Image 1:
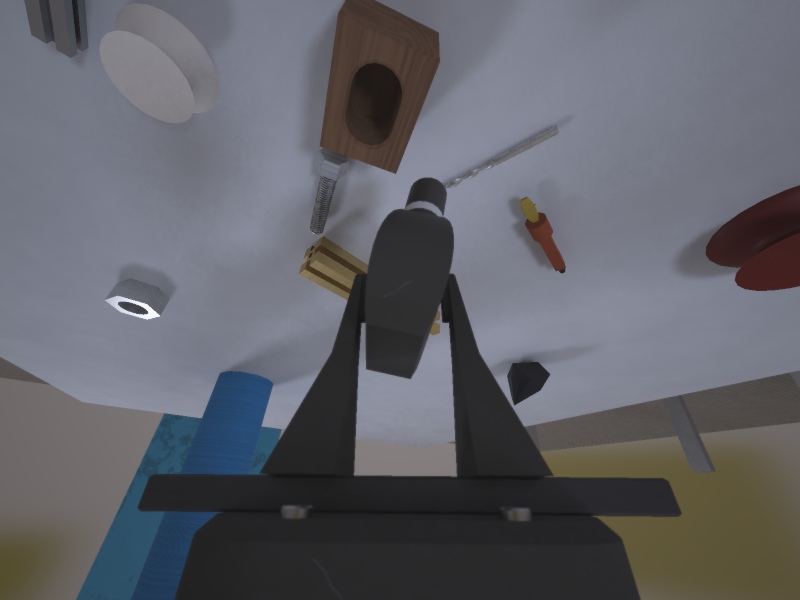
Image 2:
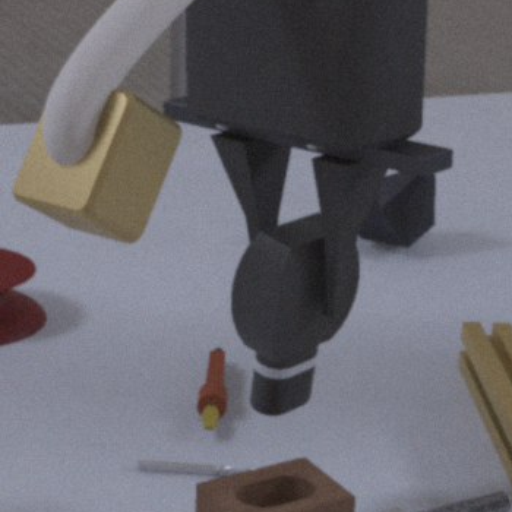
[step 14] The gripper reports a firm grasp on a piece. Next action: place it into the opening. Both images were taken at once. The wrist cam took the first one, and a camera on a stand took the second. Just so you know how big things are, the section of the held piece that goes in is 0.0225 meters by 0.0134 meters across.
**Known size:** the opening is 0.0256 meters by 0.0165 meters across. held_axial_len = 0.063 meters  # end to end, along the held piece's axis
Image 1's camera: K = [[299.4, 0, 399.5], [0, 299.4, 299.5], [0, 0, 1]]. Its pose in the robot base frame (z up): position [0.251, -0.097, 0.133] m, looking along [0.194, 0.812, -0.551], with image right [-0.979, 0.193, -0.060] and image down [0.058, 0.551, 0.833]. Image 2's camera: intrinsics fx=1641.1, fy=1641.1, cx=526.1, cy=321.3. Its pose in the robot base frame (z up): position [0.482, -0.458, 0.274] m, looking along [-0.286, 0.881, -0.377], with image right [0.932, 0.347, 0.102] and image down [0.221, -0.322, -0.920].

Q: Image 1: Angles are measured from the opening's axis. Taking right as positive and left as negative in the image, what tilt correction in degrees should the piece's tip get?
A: -8°
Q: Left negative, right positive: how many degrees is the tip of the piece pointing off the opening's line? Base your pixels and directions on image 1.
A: 8°
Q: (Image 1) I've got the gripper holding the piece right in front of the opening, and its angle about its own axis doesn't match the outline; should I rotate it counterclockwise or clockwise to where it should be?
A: Rotate it 15° clockwise.
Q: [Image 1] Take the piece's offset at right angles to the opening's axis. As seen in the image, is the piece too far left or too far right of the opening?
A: Too far right
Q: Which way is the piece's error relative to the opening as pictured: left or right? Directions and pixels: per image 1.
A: Right
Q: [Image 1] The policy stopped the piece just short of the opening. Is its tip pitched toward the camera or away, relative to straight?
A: Its tip is pitched away from the camera.
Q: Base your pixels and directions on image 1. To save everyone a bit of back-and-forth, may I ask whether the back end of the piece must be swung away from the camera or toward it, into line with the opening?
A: Away
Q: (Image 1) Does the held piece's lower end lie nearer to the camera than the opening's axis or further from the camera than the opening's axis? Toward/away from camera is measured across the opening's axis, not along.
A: Further
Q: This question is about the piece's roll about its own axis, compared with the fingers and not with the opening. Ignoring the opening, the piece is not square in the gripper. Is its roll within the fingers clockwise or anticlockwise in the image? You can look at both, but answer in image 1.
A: Clockwise
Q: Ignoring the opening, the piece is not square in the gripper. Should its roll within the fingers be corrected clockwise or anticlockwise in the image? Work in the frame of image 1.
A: Anticlockwise
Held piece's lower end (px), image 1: x=426, y=203
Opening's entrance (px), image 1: x=372, y=109
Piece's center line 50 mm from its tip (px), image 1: x=400, y=314
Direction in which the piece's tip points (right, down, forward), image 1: [0.19, -0.79, 0.58]
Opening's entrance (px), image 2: x=276, y=489
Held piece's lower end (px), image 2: x=280, y=401
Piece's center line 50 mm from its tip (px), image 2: x=299, y=265
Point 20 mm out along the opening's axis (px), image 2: x=279, y=431
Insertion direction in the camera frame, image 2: [-0.10, 0.92, 0.38]
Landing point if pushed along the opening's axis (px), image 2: x=277, y=442
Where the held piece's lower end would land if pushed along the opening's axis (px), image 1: x=426, y=178
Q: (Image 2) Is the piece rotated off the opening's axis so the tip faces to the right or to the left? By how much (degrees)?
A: Left, 4°
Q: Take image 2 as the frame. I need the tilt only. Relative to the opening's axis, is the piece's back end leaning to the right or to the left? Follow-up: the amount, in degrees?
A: Right, 4°
